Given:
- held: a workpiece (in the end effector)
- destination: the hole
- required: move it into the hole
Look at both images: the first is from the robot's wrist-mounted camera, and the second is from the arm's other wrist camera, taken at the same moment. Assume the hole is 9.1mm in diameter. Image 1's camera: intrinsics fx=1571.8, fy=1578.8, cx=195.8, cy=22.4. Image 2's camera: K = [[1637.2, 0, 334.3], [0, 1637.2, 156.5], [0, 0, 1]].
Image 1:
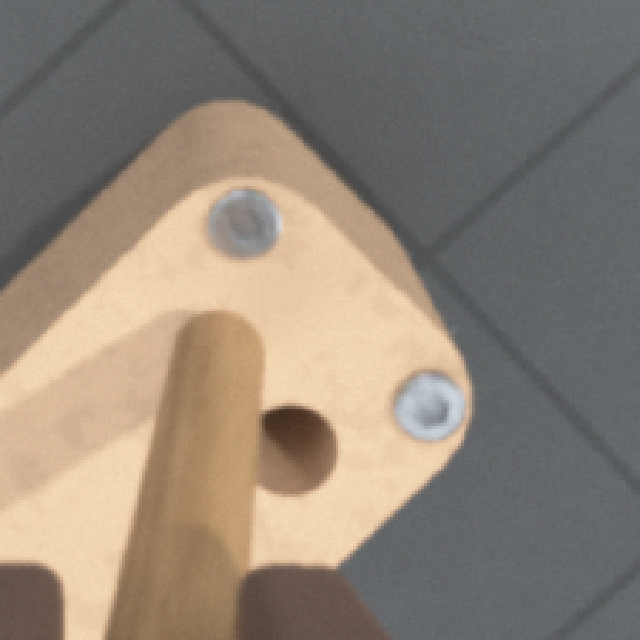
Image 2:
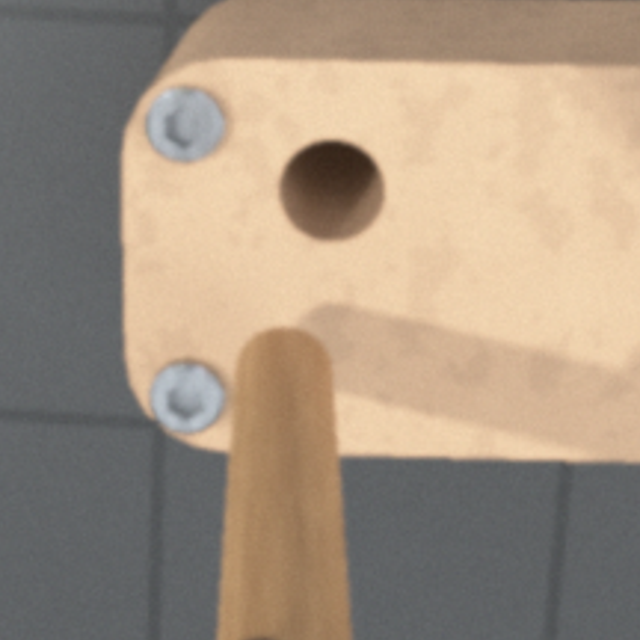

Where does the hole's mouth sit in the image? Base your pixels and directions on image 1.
[290, 450]

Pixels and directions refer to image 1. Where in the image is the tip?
[219, 351]

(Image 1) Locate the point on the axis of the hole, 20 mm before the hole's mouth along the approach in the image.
[309, 551]

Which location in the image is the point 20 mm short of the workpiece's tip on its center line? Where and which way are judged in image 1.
[205, 440]

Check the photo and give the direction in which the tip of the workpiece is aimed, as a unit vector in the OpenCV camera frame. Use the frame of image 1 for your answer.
[0.07, -0.13, 0.99]

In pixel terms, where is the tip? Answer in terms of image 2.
[283, 367]

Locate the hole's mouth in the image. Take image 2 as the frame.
[331, 190]

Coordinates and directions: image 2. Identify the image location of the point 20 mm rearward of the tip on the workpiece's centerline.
[284, 485]

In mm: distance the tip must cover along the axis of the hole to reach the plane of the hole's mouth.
7 mm

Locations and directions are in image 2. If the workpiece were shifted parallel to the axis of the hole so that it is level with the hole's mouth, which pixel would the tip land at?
[288, 339]

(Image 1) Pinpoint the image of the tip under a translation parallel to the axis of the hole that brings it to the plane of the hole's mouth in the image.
[216, 326]

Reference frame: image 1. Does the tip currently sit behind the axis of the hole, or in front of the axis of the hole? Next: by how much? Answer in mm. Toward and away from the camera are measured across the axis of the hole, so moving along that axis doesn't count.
13 mm in front

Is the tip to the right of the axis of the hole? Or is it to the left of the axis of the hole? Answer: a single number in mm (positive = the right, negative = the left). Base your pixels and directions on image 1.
-5

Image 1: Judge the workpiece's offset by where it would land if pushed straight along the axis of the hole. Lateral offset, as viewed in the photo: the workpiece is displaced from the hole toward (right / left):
Left

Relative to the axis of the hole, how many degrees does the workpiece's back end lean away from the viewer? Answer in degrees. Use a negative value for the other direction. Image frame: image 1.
-0.9

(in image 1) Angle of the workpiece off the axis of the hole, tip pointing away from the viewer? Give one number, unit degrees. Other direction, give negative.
0.9

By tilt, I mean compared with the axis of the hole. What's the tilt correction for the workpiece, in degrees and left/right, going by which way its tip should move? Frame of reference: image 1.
4.9° left

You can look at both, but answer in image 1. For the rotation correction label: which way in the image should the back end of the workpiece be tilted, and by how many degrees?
Right, 4.9°
